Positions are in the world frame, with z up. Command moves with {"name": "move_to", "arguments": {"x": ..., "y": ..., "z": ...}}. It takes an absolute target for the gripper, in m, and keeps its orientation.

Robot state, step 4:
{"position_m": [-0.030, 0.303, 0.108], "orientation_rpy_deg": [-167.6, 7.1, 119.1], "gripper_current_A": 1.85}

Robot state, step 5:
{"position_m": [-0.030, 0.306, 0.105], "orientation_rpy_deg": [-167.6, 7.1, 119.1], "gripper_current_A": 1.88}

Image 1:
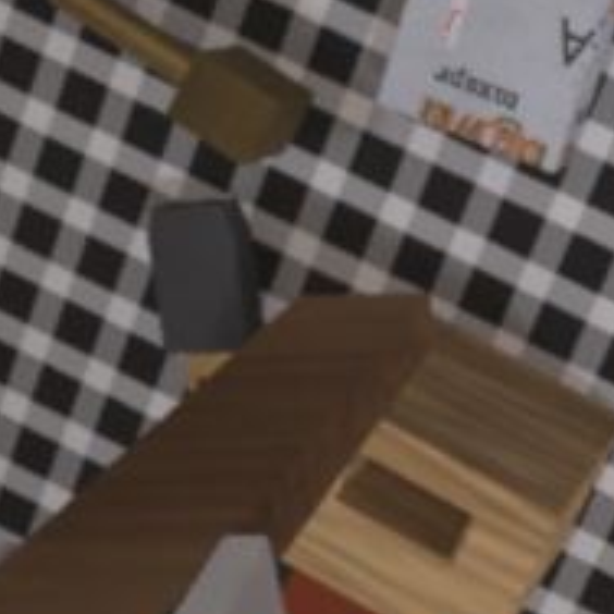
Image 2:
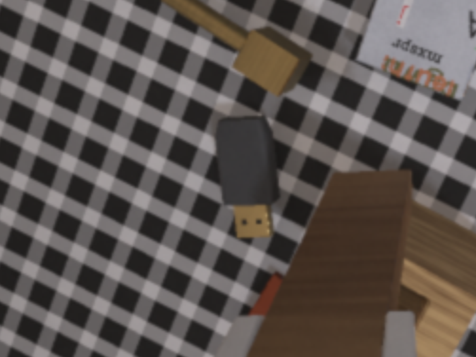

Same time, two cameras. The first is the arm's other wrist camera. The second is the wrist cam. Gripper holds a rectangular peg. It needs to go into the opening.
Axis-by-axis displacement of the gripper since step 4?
[0.000, 0.003, -0.003]
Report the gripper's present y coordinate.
0.306 m
